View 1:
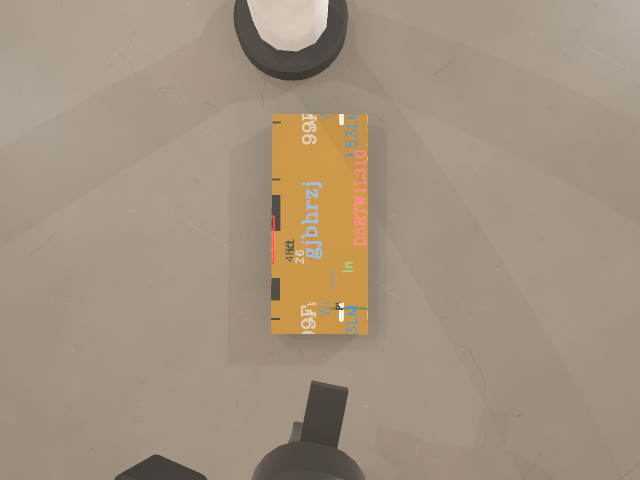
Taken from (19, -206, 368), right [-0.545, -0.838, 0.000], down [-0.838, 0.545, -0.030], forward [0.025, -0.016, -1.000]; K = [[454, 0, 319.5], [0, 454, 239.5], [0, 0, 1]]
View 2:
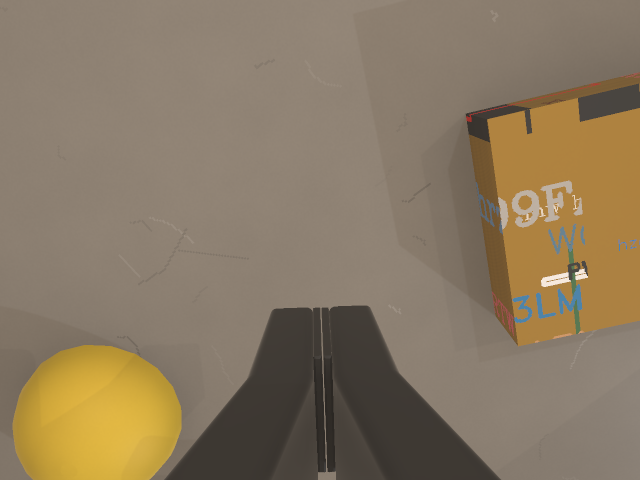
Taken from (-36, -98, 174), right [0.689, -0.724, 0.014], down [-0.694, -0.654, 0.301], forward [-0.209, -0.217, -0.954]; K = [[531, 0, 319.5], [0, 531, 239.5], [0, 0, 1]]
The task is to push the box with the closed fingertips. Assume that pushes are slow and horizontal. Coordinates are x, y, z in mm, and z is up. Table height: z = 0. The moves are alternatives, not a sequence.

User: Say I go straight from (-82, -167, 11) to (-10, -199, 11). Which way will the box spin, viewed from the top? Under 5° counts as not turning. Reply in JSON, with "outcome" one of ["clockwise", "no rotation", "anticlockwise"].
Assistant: {"outcome": "no rotation"}

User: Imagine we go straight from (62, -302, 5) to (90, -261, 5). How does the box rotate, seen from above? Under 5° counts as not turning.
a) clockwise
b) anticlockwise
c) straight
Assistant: b

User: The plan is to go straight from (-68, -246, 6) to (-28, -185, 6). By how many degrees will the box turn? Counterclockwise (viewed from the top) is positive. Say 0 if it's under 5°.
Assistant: -19

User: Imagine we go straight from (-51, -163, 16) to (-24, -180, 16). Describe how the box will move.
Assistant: It slides along with almost no turn.

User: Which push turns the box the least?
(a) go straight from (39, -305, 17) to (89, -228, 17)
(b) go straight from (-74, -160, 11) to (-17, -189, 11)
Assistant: (b)

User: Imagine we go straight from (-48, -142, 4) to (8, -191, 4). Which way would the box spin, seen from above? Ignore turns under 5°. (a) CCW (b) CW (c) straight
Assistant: c

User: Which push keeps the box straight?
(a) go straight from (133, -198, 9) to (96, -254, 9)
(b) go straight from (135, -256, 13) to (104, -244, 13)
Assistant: (b)

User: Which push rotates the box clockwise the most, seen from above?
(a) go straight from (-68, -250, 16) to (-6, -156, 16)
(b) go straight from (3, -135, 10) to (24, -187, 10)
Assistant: (a)
